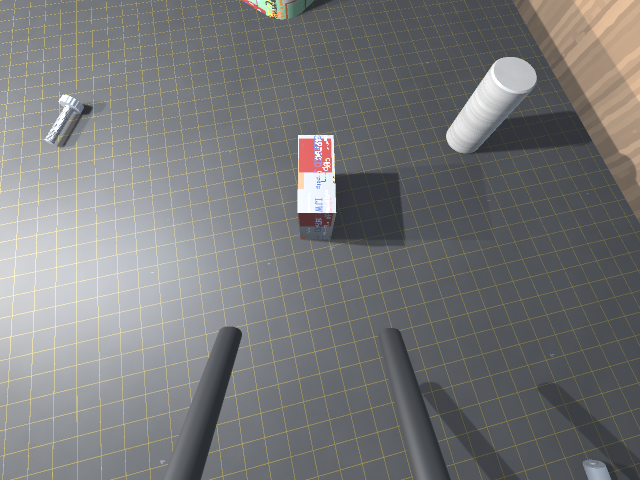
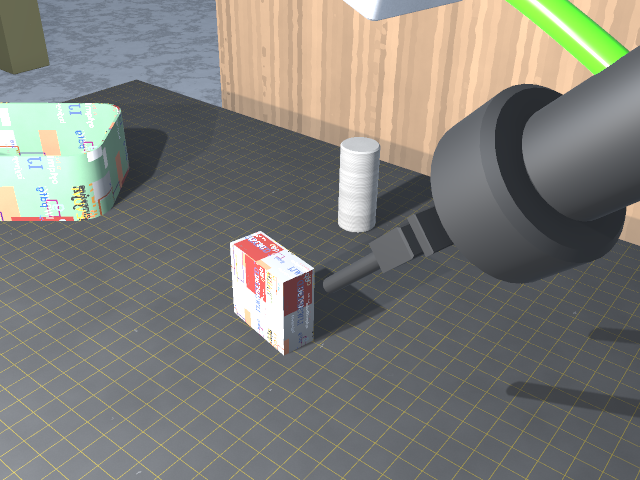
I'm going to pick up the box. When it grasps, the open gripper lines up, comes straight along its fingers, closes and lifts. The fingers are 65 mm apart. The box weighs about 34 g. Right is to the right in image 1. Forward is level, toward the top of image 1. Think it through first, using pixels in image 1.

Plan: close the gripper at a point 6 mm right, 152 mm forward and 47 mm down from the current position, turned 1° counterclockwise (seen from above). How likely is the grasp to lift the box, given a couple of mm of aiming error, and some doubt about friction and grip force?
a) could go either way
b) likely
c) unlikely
Open fingertips: (278, 127) and (361, 128)
Their height above the table: 79 mm
Way in: clear.
Between the pads: nothing. They close 11 mm to the side of it.
Answer: c
